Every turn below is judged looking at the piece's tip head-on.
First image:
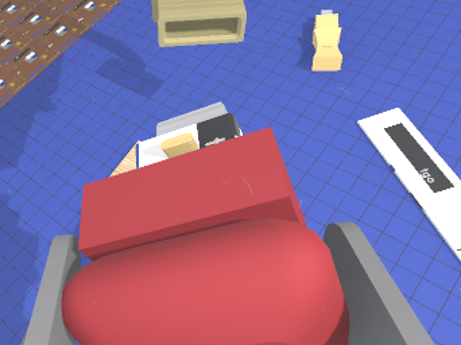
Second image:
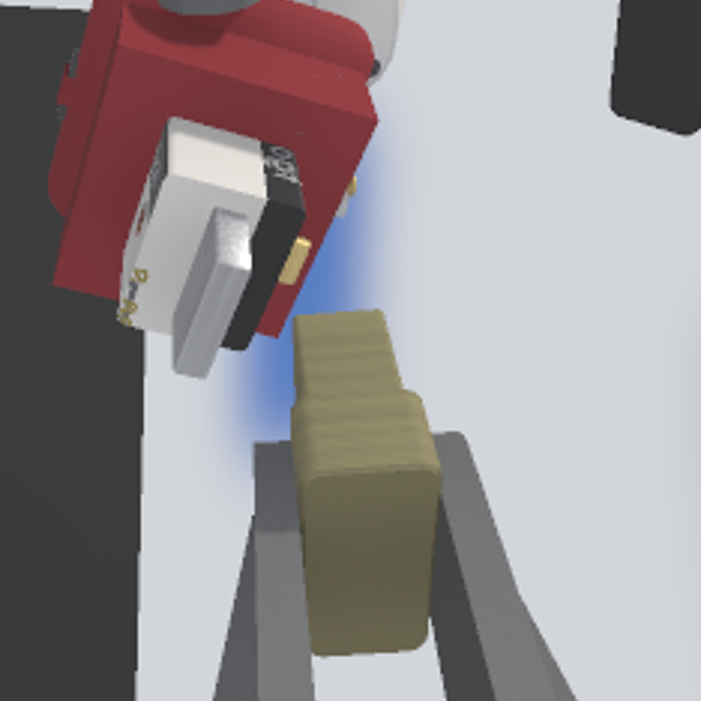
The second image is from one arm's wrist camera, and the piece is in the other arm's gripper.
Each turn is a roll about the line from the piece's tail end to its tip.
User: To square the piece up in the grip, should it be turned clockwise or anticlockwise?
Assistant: Anticlockwise

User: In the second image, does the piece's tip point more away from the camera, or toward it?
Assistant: Toward
